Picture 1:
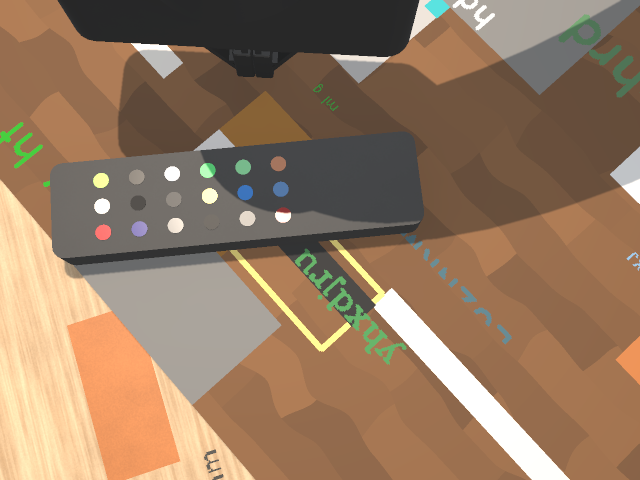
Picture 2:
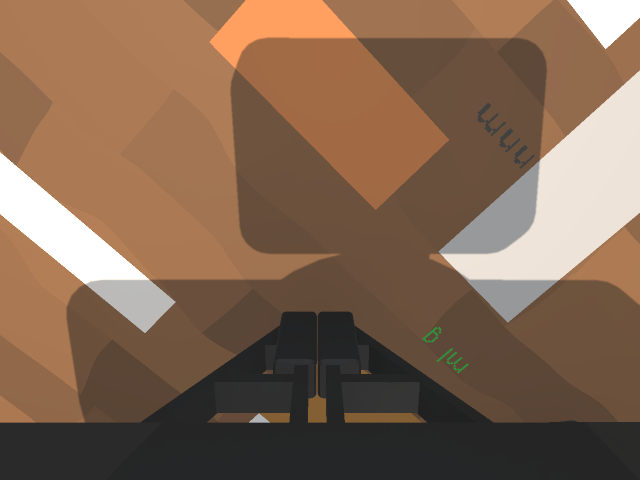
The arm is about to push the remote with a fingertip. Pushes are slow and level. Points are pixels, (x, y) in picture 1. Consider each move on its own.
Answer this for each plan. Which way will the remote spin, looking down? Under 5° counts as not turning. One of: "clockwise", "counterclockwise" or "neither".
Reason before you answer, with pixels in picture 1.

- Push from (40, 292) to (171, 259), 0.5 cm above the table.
Center of mass: (238, 198)
Looking along the push, its line passes 1.9 cm right of the center of mass.
The fingertip meets that side 81° from head-on, so it slides along it, and the force ends up near the center of mass.
Answer: neither

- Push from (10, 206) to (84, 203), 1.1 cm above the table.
Center of mass: (238, 198)
Looking along the push, its line passes 0.1 cm right of the center of mass.
That leaves almost no lever to turn it.
Answer: neither

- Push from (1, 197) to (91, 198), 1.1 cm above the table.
Center of mass: (238, 198)
Looking along the push, its line passes 0.1 cm right of the center of mass.
That leaves almost no lever to turn it.
Answer: neither
